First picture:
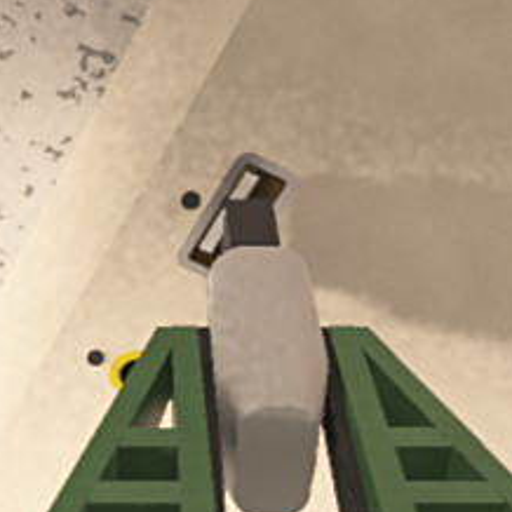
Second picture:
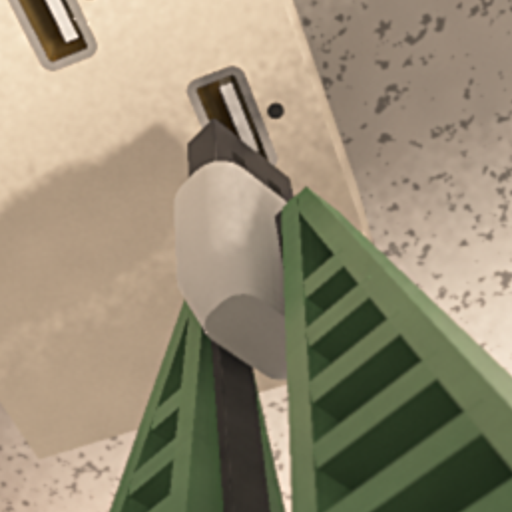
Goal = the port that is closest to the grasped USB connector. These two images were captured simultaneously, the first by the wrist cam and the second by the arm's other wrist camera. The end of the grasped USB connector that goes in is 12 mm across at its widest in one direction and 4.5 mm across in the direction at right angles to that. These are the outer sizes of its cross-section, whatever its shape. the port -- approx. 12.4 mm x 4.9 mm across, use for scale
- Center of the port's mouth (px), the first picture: x=236, y=220
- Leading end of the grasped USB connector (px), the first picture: x=245, y=252
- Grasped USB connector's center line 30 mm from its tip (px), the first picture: x=272, y=449
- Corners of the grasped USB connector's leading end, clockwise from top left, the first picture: x=224, y=196, x=272, y=196, x=264, y=305, x=219, y=305
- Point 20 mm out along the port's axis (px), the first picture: x=251, y=331
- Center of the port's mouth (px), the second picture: x=233, y=125
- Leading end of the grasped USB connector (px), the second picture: x=238, y=161
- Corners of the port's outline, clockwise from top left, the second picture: x=194, y=88, x=234, y=73, x=269, y=161, x=231, y=174
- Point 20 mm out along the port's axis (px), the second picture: x=245, y=217
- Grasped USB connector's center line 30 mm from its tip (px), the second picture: x=261, y=326
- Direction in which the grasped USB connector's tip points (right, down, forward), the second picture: [0.00, -0.60, 0.80]
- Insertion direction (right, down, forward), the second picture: [0.00, -0.60, 0.80]
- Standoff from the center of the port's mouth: 7.4 mm
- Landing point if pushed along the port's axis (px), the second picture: x=234, y=130
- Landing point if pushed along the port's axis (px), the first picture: x=239, y=215

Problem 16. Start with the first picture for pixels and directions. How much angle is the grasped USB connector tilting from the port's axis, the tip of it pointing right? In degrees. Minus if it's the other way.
0

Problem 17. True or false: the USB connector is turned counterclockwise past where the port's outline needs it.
True

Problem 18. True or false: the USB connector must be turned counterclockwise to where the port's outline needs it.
False

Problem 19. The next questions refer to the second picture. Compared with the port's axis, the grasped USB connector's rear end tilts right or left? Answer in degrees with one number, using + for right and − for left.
0

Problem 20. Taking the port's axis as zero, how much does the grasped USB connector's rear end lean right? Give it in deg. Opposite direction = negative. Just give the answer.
0
